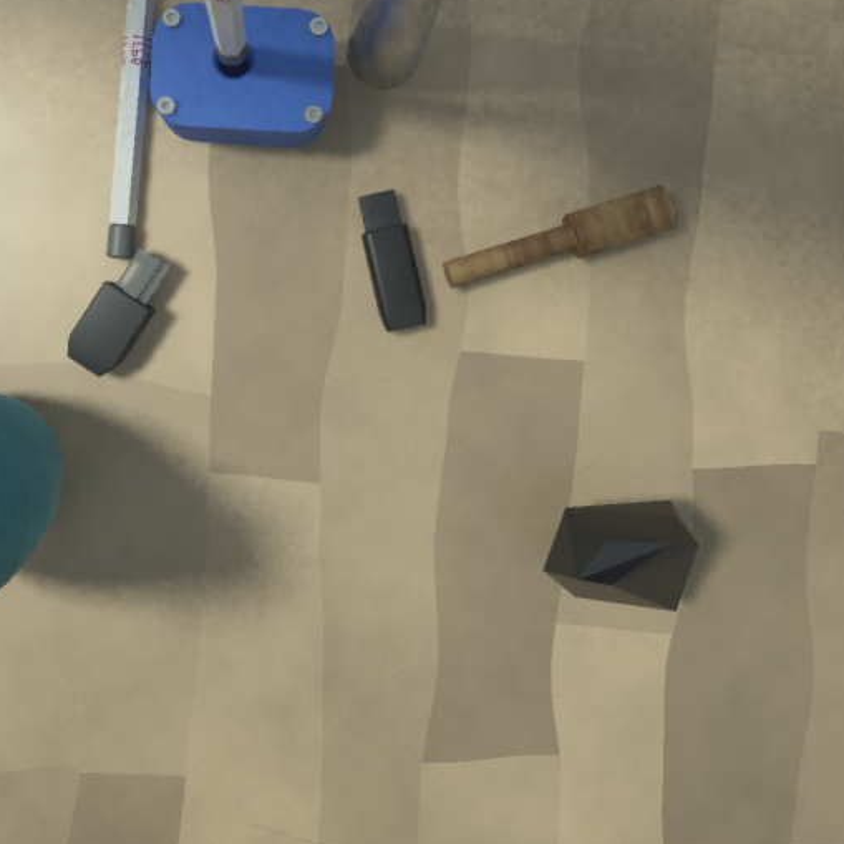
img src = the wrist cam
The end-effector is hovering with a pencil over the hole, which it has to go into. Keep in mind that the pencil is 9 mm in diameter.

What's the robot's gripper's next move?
It's lined up and straight, so push it straight in.
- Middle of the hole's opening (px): [234, 59]
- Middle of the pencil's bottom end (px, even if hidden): [232, 51]
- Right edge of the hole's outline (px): [252, 59]
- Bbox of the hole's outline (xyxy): [215, 41, 252, 77]
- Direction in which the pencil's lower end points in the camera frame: [0.00, 0.00, 1.00]
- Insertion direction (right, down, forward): [0.00, 0.01, 1.00]
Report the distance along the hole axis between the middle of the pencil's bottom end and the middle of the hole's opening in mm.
Can't tell exactly when looking along the axis: probably 0 to 28 mm. A look from the side would settle it.
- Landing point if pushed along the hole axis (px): [233, 58]
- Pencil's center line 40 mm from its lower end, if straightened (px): [225, 13]
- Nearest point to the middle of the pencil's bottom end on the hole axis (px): [232, 52]
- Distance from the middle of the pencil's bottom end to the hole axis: 0.3 mm
